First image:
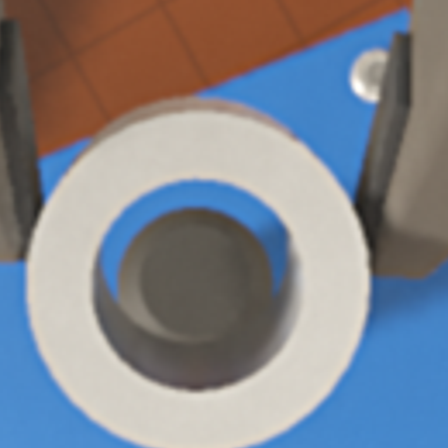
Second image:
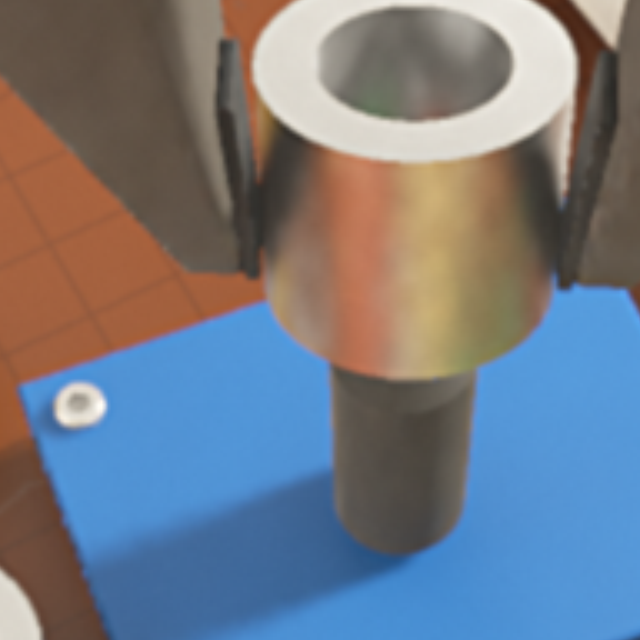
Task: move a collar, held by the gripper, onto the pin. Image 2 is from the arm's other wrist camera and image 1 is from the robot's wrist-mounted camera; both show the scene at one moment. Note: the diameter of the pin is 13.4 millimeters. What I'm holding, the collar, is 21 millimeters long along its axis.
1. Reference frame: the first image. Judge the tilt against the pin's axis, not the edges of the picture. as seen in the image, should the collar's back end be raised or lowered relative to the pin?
it should be raised.

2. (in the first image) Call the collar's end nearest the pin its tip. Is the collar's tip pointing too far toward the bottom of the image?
No

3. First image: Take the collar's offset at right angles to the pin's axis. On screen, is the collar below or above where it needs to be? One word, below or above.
above

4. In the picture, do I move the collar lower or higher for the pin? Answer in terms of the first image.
Move it lower in the picture.
